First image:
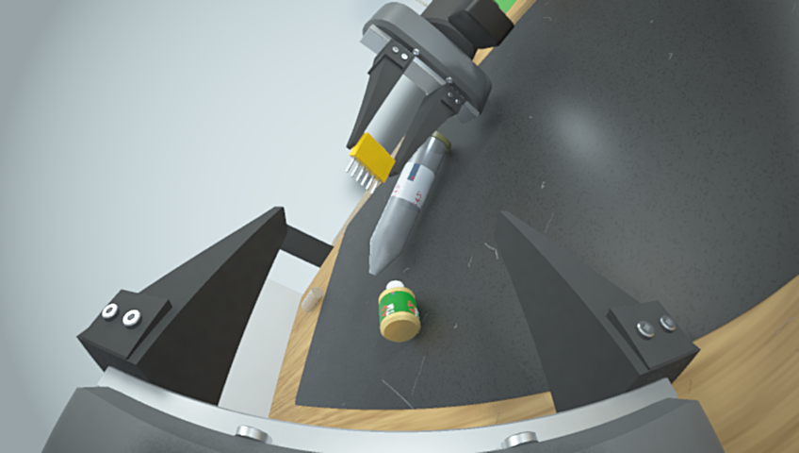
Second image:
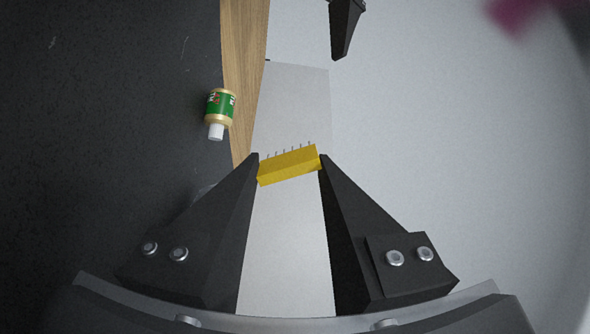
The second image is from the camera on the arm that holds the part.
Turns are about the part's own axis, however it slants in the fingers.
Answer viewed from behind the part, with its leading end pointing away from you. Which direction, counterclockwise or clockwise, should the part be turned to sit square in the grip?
Clockwise
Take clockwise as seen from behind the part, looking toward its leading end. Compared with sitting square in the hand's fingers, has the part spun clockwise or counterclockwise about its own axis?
Counterclockwise
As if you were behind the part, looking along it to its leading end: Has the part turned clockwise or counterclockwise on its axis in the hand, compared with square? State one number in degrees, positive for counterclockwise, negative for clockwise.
20.6
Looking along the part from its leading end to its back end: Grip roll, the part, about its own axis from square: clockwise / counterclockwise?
Clockwise
